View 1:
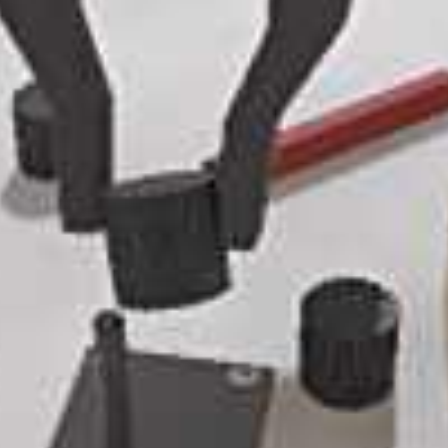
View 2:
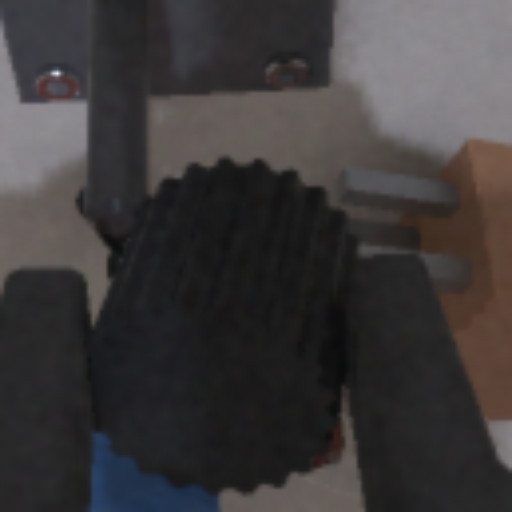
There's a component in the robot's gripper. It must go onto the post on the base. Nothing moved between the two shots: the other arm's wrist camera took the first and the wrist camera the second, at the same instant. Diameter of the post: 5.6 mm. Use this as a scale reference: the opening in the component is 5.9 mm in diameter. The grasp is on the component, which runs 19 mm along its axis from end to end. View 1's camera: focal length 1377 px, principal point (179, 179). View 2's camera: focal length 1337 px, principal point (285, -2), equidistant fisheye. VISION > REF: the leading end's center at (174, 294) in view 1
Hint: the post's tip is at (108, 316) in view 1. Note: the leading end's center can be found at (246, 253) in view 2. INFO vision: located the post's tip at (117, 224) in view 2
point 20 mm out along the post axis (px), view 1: (100, 219)
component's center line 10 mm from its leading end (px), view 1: (164, 235)
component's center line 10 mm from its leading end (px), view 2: (225, 330)
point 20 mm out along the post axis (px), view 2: (120, 438)
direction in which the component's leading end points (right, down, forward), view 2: [0.14, -0.44, 0.89]
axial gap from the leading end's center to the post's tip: 0.5 cm
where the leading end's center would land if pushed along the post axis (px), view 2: (242, 206)
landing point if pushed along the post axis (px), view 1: (174, 315)
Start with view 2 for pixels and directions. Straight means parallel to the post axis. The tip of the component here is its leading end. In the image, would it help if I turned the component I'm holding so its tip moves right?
No
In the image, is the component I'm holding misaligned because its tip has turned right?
Yes
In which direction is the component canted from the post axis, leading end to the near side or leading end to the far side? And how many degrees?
far side, 22°
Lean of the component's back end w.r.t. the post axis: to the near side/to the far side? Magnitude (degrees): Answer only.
near side, 22°
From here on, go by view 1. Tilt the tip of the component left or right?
Left
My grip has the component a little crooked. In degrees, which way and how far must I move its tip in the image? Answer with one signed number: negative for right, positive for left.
6°
